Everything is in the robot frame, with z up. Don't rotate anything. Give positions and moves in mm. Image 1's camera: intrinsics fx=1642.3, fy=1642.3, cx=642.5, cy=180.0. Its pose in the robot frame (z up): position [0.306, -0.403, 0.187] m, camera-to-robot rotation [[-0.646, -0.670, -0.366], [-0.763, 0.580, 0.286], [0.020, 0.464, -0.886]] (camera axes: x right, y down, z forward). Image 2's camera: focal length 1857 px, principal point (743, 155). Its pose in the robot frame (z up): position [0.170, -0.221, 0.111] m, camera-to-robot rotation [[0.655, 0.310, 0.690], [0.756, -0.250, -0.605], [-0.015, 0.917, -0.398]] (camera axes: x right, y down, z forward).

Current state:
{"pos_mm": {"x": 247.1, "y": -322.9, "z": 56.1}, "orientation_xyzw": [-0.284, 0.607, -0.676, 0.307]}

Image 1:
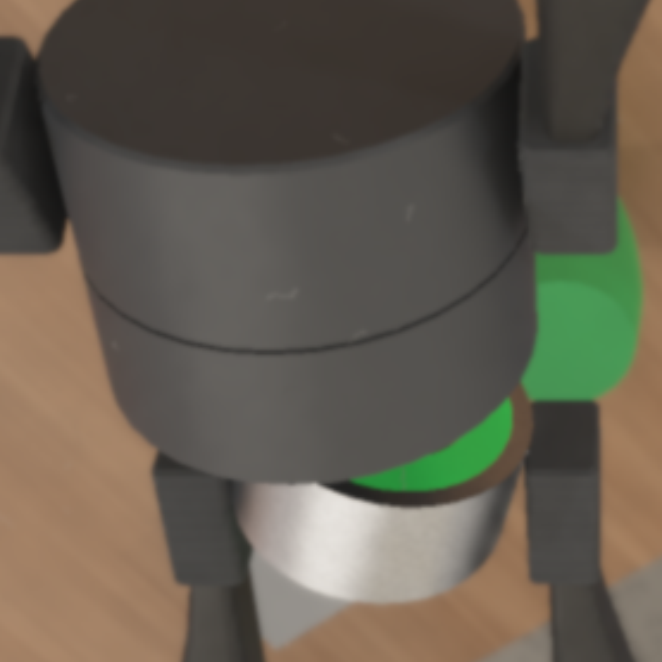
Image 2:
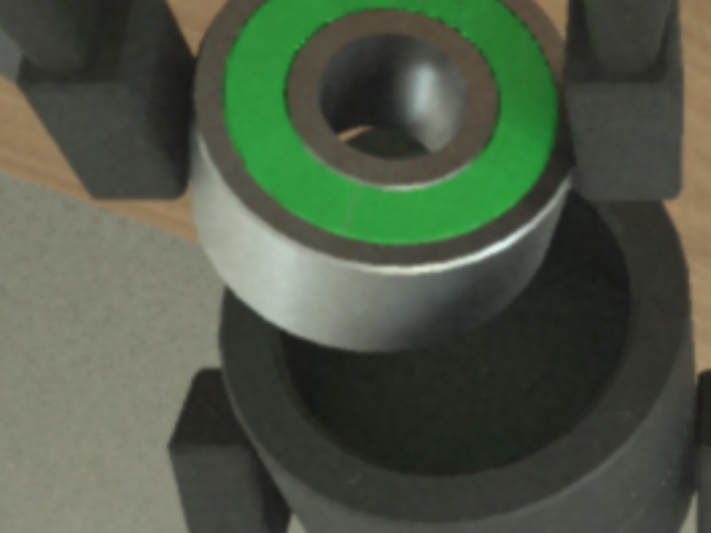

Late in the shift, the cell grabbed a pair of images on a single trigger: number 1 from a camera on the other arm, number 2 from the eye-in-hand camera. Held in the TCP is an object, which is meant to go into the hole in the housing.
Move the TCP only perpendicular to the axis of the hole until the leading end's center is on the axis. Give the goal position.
{"x": 249.7, "y": -319.1, "z": 59.9}
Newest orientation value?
[-0.284, 0.607, -0.676, 0.307]
